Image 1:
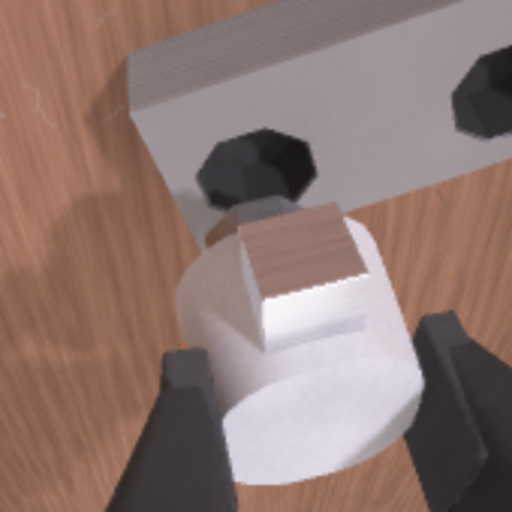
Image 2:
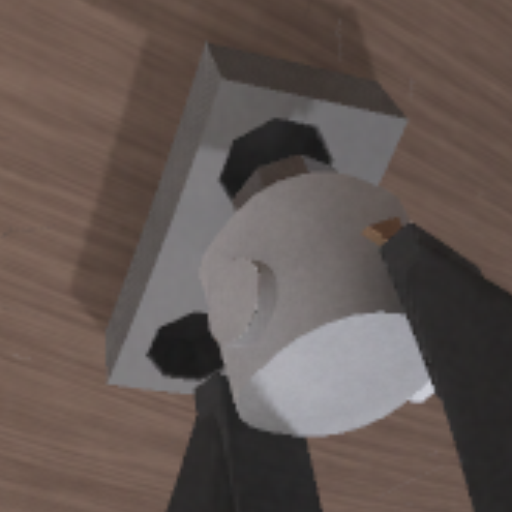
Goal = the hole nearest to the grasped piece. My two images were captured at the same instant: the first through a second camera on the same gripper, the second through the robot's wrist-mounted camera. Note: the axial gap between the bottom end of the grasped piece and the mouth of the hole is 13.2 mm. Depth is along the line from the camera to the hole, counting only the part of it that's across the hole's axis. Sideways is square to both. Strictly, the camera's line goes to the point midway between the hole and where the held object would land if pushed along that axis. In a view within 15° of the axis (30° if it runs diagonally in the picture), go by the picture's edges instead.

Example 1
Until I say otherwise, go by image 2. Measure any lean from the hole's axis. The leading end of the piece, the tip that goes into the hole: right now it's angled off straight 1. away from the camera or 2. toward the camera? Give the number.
2
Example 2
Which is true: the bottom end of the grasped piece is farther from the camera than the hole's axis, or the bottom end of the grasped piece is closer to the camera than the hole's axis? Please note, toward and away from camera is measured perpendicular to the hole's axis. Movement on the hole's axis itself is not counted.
Closer
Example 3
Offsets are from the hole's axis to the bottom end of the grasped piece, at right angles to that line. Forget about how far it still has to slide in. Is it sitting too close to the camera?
Yes
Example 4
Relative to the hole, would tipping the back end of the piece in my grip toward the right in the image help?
Yes
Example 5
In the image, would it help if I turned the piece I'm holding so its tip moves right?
No
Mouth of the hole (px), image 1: (257, 176)
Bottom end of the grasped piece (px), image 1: (259, 238)
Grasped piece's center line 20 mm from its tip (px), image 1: (287, 320)
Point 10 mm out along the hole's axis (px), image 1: (264, 214)
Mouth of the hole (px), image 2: (276, 170)
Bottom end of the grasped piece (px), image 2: (286, 197)
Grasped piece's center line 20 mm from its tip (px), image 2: (313, 277)
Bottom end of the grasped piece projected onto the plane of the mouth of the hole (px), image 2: (270, 160)
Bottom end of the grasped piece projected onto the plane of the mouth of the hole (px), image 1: (250, 186)
